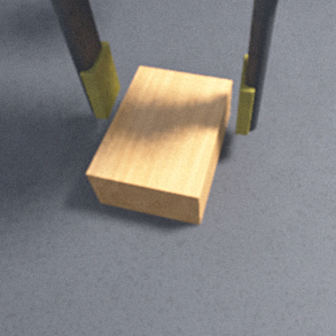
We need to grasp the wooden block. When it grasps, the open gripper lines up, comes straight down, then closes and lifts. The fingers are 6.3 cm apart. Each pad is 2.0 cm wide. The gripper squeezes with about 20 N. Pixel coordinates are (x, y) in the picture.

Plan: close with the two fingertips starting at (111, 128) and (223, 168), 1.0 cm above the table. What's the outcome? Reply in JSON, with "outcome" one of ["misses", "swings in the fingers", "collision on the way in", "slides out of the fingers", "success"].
{"outcome": "success"}
